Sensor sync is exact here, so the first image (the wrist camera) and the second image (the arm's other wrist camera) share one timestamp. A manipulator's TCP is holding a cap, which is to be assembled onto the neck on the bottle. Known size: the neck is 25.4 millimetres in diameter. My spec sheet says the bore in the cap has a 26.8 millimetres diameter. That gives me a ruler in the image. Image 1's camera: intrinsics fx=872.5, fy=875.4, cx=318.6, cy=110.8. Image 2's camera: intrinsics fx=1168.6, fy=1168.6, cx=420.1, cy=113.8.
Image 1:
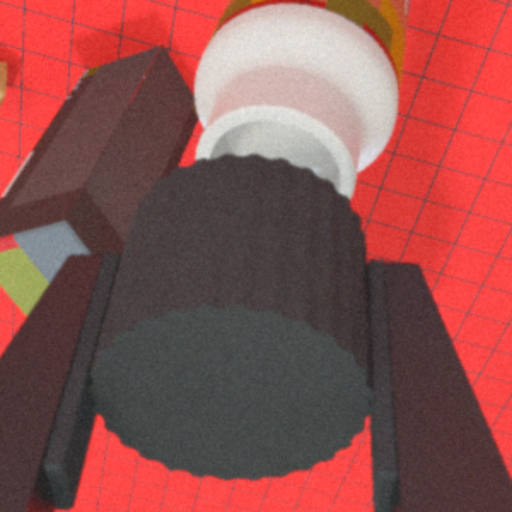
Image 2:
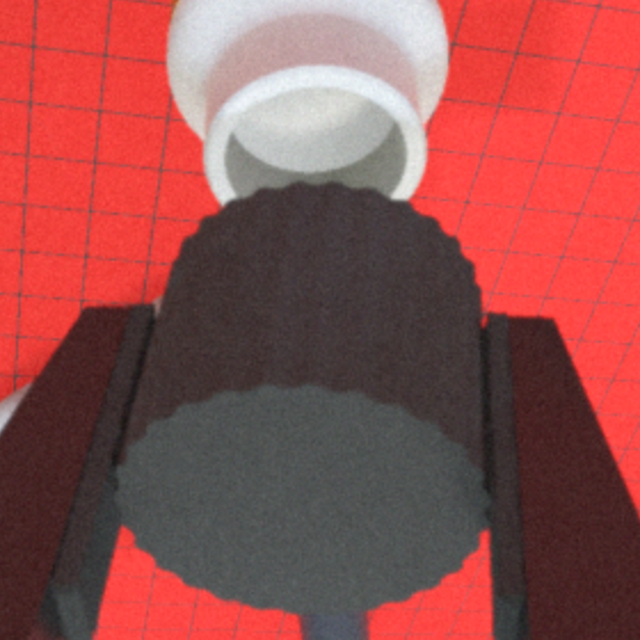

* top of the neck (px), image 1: (274, 174)
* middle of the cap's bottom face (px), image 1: (248, 245)
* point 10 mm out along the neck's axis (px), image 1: (261, 217)
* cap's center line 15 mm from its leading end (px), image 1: (238, 332)
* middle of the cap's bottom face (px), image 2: (325, 301)
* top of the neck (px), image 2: (316, 160)
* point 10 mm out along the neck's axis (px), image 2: (320, 219)
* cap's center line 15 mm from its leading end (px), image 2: (313, 419)
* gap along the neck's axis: 0.0190 m
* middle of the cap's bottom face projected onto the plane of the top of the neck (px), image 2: (317, 182)
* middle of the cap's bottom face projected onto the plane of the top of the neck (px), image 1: (274, 158)
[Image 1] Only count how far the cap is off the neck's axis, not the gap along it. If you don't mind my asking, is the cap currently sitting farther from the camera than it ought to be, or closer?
closer
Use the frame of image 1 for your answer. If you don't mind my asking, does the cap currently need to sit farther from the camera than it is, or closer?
farther
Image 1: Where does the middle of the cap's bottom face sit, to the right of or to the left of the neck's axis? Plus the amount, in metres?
0.0007 m left
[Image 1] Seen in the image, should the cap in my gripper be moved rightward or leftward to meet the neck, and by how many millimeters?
Rightward, 0.7 mm
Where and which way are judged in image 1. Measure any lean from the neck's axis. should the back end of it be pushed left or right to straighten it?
left
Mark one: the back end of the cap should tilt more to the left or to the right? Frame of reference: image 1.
left
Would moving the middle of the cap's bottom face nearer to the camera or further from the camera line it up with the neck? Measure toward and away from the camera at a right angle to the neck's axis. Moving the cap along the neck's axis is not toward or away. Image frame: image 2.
nearer
